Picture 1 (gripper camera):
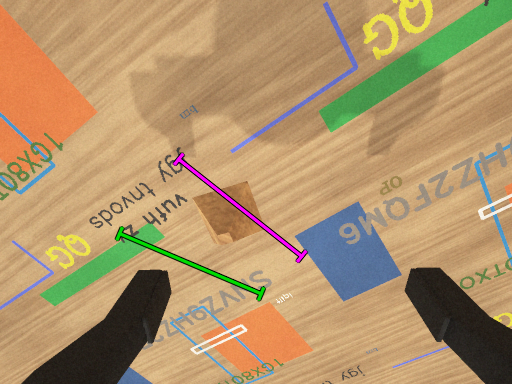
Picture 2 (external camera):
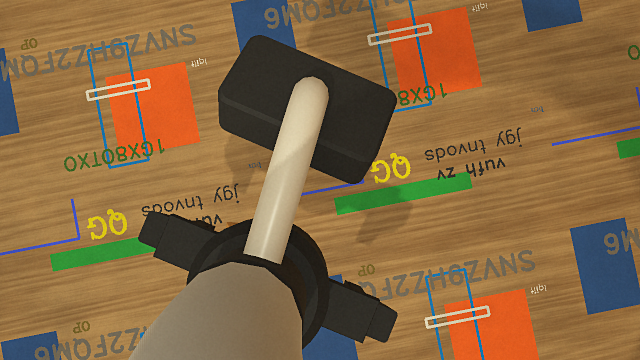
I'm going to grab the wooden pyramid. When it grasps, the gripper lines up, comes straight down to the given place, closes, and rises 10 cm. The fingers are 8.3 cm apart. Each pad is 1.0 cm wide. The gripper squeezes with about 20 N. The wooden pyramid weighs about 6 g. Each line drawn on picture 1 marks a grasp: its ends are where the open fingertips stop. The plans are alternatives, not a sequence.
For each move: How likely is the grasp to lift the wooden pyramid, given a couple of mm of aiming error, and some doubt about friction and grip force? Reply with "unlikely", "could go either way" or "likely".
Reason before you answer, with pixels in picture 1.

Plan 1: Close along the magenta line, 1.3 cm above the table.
Open fingertips: [178, 159] and [301, 256]
Way in: clear.
The fingers overlap it by 0.6 cm from their tips.
They meet a corner or a slope.
That's too steep for friction to hold.
Answer: unlikely

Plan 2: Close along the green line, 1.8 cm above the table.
Open fingertips: [119, 233] and [261, 293]
Way in: clear.
Between the pads: nothing. They close 1.4 cm to the side of it.
Answer: unlikely
